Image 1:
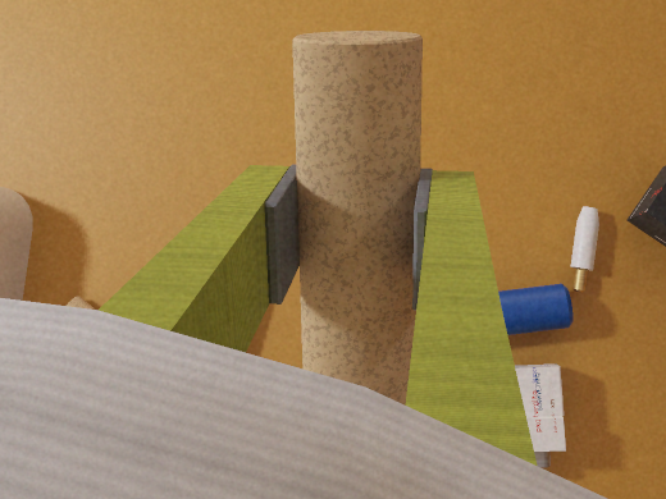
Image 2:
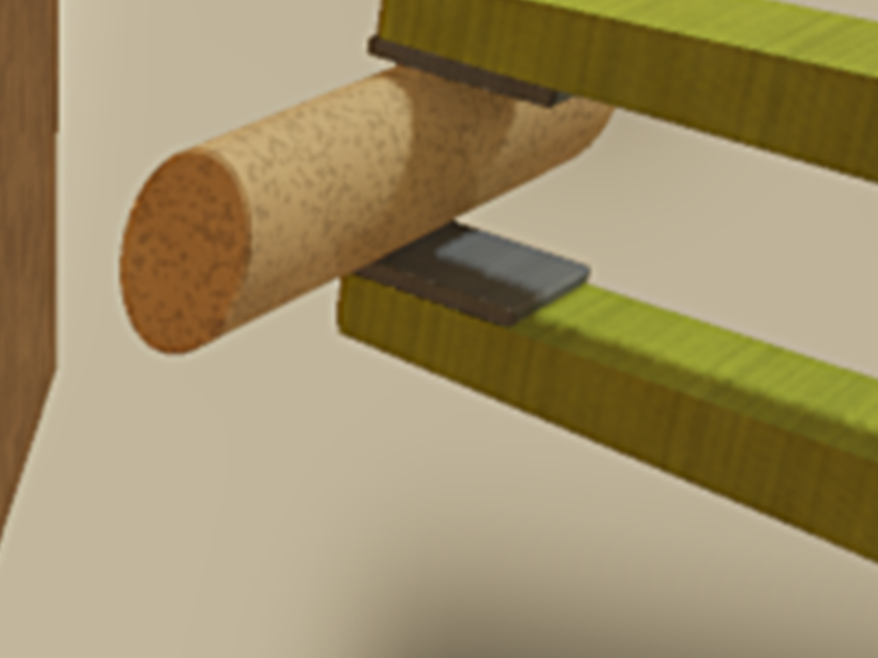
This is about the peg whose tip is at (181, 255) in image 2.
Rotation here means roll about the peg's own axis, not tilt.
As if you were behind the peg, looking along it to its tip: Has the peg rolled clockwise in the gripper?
No
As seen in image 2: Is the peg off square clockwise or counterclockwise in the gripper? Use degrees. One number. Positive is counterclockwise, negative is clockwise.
-14
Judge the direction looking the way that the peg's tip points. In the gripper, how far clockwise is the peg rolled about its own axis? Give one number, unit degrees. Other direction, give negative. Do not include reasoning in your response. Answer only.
-14
